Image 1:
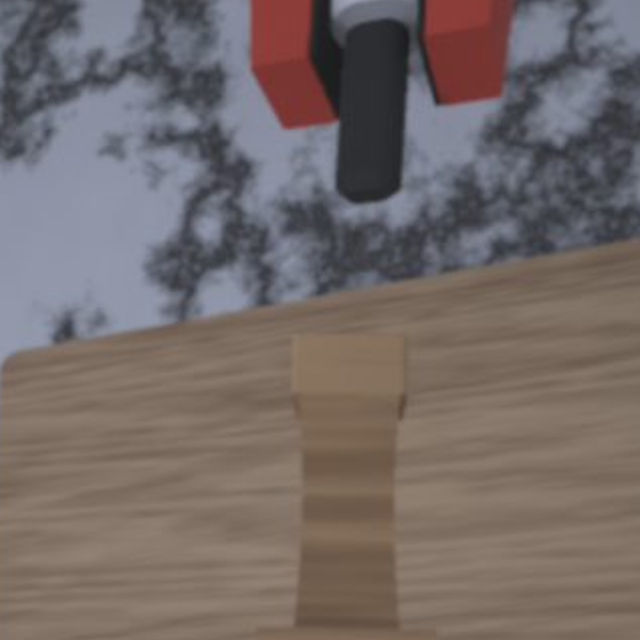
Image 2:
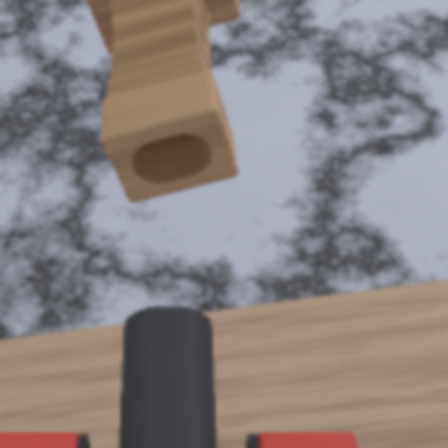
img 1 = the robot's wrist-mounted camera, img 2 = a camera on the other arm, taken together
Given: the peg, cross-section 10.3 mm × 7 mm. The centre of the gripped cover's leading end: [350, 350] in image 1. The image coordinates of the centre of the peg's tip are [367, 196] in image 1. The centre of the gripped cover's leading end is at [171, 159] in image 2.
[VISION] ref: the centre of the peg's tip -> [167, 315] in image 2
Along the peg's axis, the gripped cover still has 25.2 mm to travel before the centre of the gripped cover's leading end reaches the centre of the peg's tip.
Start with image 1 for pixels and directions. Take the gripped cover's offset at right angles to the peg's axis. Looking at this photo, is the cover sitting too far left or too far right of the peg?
It's sitting too far left.
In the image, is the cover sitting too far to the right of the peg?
No
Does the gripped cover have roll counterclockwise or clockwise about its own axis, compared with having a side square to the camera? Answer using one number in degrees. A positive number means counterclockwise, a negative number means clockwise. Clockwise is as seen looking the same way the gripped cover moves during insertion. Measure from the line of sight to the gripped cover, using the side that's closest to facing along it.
0
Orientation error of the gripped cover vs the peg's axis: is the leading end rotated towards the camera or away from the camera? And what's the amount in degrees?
0 deg
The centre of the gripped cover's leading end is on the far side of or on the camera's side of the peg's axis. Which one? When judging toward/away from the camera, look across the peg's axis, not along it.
camera's side
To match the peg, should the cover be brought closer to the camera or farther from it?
Farther
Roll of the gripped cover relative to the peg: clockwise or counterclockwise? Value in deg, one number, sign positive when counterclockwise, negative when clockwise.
-17
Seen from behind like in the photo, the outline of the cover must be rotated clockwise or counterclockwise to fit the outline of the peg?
counterclockwise
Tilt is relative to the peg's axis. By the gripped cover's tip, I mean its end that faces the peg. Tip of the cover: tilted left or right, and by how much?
Left by 3°
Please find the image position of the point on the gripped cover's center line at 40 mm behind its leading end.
[346, 630]
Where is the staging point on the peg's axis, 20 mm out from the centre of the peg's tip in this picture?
[359, 321]
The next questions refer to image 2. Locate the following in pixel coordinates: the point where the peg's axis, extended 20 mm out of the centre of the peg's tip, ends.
[167, 196]
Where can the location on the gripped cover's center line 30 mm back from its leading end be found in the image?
[161, 32]
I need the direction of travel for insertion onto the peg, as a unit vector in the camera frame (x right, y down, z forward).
[0.00, 0.68, -0.73]
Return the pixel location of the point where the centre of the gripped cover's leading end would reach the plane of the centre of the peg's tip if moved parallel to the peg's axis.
[172, 304]
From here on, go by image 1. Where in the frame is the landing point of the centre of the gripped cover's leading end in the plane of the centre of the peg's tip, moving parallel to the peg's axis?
[360, 189]
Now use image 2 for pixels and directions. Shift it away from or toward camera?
Away
